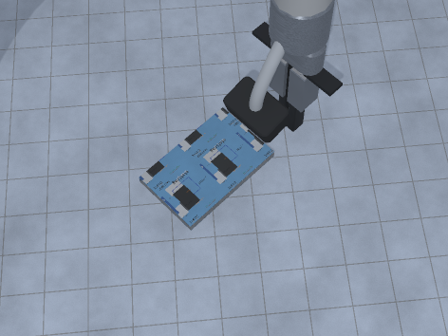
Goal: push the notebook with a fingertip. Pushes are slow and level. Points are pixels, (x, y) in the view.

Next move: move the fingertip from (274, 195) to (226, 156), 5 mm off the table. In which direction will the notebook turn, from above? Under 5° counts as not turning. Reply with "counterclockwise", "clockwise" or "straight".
counterclockwise
